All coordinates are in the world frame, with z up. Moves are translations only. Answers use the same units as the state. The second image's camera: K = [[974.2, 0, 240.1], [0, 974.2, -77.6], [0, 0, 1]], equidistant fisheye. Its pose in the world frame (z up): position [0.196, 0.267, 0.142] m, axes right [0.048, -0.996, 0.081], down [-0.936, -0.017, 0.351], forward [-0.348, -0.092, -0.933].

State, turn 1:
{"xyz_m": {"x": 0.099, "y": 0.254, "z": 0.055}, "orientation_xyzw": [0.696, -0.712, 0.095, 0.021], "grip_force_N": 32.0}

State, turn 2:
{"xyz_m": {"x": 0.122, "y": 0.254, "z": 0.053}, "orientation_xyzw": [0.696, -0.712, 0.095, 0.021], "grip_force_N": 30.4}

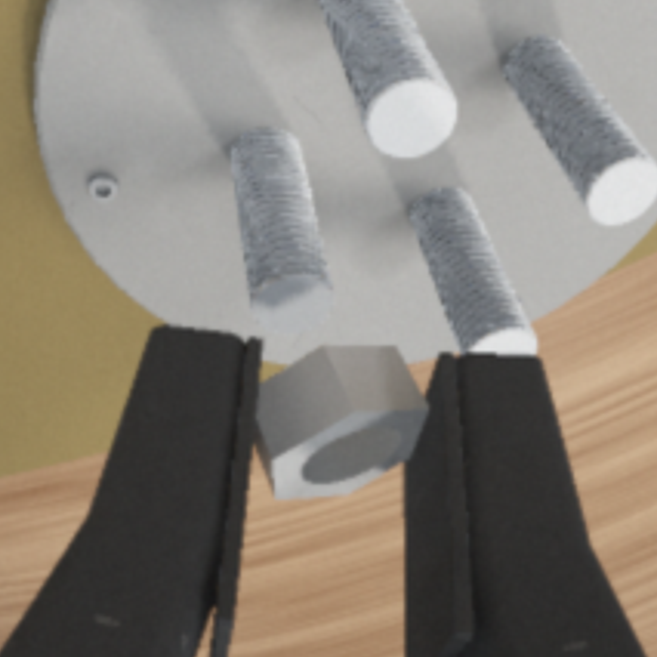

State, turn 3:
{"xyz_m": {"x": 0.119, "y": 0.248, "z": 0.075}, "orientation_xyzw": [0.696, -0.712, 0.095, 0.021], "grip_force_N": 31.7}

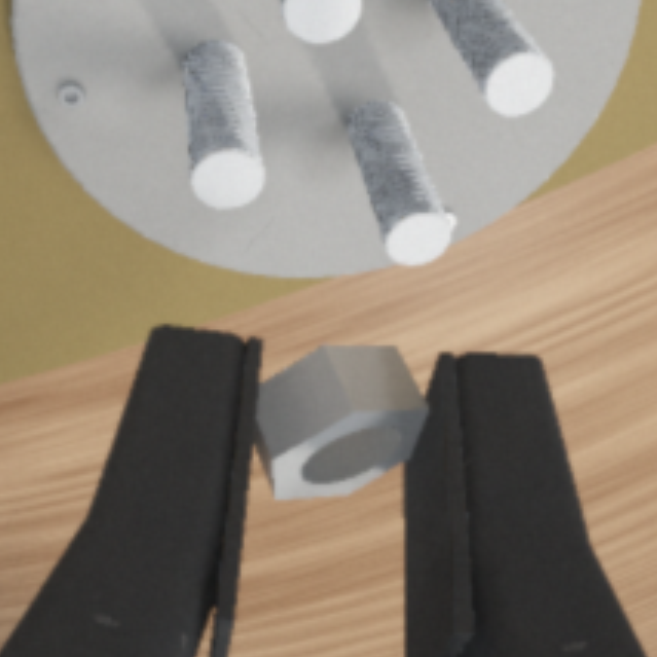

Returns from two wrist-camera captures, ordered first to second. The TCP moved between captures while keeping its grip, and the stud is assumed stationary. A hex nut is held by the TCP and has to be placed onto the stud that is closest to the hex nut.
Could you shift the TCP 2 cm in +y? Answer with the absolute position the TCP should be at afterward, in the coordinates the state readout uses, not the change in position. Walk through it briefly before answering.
Now at {"x": 0.119, "y": 0.248, "z": 0.075}
Move by {"x": 0.000, "y": 0.020, "z": 0.000}
x: 0.119 + 0.000 = 0.119
y: 0.248 + 0.020 = 0.268
z: 0.075 + 0.000 = 0.075
So: {"x": 0.119, "y": 0.268, "z": 0.075}
